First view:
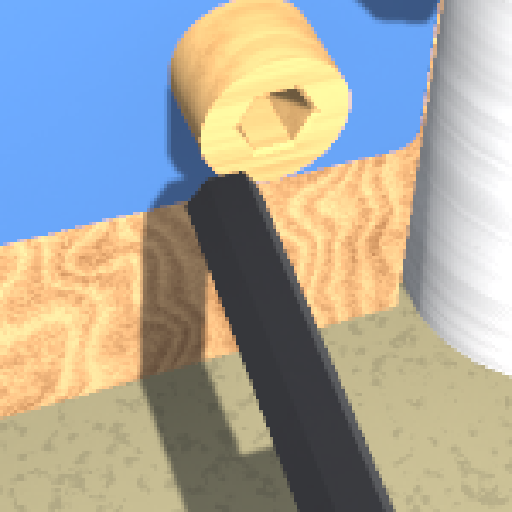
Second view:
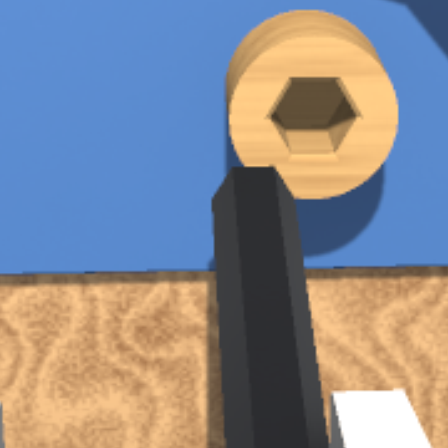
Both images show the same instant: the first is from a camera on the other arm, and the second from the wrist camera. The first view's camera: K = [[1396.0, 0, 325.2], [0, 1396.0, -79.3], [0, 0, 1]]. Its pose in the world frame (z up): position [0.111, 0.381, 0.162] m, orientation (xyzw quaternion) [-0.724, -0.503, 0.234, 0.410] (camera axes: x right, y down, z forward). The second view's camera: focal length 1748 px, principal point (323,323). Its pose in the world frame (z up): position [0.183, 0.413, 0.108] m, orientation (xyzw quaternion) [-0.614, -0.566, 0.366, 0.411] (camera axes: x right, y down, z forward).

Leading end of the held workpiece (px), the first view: (221,192)
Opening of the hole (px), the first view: (276,122)
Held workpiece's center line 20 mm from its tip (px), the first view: (279,341)
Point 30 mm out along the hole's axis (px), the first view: (386,319)
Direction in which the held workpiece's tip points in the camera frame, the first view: [-0.36, -0.66, 0.66]
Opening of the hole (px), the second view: (314,118)
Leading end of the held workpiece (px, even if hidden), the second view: (252,196)
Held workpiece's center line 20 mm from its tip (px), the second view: (262,290)
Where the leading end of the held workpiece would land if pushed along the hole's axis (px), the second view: (252,194)
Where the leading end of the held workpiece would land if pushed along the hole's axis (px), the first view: (219,188)
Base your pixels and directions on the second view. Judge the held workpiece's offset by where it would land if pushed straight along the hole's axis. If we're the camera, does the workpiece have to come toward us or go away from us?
toward us
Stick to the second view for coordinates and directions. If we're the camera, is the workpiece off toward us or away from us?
away from us
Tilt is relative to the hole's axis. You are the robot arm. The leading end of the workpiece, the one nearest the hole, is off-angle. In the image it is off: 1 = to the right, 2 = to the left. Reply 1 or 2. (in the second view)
1
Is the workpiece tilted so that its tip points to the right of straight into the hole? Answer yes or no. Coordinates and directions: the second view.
yes
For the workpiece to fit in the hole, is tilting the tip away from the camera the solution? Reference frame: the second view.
Yes
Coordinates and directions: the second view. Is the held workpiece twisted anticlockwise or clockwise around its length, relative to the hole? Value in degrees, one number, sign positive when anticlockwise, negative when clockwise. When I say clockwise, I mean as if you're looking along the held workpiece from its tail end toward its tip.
0
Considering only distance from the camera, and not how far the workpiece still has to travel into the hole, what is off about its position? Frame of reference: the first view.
It is too far from the camera
